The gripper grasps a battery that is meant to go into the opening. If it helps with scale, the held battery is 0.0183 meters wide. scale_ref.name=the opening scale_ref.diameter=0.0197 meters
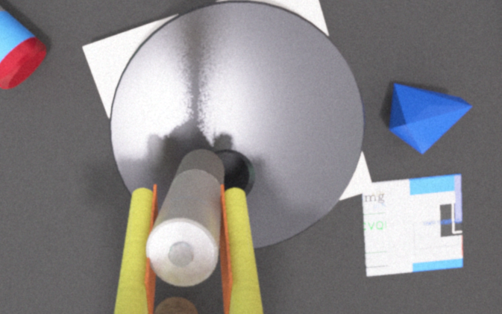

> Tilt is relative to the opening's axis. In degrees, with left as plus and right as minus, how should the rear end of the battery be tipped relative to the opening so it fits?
-6°

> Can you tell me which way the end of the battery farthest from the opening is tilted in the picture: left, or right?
Left

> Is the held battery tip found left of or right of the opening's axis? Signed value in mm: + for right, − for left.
-9.4

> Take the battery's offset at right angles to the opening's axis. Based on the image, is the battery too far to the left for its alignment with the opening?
Yes

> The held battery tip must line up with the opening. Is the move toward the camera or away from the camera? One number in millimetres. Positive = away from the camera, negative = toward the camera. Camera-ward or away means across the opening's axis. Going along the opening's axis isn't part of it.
+5.0

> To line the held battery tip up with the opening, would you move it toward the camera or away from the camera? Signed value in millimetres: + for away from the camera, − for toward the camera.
+5.0
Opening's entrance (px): [226, 177]
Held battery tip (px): [201, 170]
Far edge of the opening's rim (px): [230, 199]
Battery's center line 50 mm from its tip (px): [188, 226]
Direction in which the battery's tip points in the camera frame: [0.11, -0.13, 0.99]
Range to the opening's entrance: 17.1 cm
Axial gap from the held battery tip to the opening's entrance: 1.1 mm
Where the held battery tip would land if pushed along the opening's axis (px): [201, 169]
